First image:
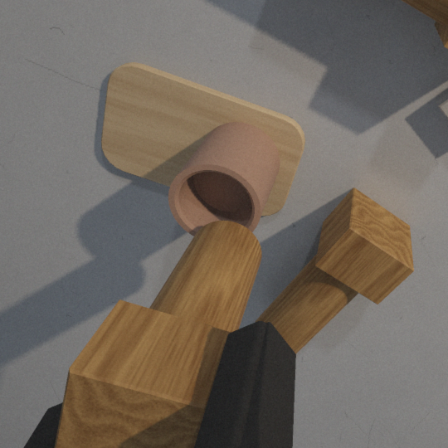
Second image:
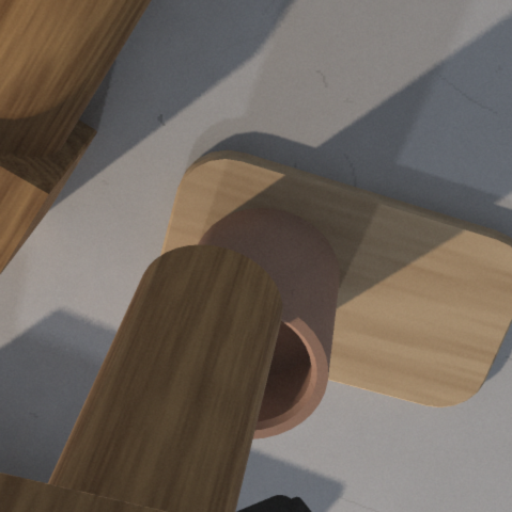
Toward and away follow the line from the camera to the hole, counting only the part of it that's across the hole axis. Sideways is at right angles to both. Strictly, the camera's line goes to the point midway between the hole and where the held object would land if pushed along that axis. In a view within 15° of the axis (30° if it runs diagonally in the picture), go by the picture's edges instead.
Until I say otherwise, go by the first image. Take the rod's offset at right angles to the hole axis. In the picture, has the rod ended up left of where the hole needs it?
No
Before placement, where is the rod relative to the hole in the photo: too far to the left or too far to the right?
It's too far to the right.
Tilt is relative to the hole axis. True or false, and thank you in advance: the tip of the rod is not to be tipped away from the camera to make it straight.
True
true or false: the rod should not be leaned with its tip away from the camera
true
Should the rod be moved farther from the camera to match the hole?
No
